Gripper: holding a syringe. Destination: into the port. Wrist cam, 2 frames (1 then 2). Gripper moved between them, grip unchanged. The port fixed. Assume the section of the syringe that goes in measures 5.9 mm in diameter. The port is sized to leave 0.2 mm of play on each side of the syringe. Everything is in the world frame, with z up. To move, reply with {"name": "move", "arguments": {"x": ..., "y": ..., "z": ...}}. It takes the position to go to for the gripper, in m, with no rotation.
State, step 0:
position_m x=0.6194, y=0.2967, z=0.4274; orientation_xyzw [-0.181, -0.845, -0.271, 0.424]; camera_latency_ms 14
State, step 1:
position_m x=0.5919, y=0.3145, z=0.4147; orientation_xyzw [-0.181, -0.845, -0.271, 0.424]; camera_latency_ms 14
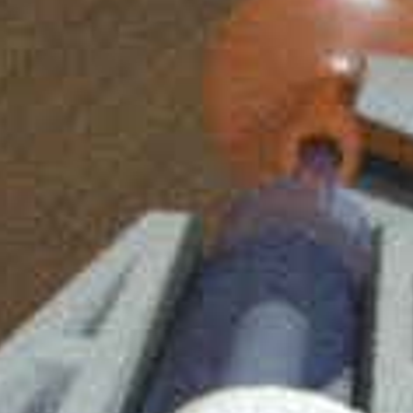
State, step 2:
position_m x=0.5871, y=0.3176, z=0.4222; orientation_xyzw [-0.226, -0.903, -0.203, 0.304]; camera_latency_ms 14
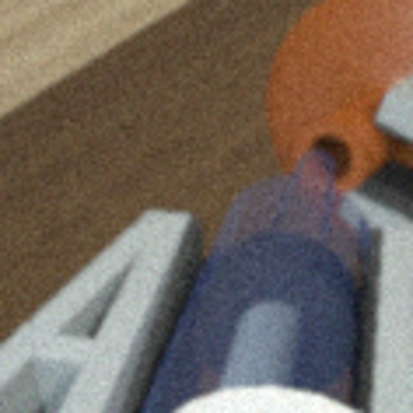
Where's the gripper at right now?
x=0.5871, y=0.3176, z=0.4222
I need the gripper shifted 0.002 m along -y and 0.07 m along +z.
{"name": "move", "arguments": {"x": 0.5871, "y": 0.3156, "z": 0.4922}}
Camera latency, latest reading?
14 ms
